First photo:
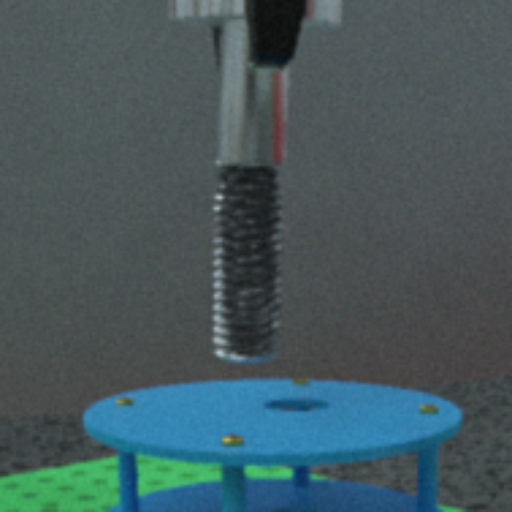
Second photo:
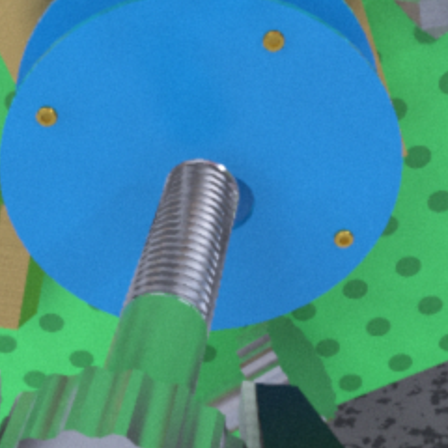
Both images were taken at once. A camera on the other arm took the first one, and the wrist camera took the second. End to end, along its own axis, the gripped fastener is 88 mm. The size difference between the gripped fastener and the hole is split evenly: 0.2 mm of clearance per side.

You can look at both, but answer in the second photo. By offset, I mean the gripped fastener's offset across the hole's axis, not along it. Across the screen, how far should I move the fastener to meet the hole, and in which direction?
3.3 mm to the right
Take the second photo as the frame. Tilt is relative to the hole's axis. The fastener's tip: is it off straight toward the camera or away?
Away, by 1.8°.
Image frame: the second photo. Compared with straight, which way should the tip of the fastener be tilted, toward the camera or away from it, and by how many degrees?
Toward the camera, 1.8°
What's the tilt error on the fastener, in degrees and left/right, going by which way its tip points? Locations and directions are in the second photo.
10.4° right
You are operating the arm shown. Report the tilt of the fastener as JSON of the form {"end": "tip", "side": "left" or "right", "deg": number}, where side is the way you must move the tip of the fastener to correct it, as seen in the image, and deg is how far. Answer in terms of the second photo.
{"end": "tip", "side": "left", "deg": 10.4}
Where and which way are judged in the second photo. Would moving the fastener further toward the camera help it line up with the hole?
No
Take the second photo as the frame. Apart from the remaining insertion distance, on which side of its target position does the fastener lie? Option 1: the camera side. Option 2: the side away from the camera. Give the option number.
1
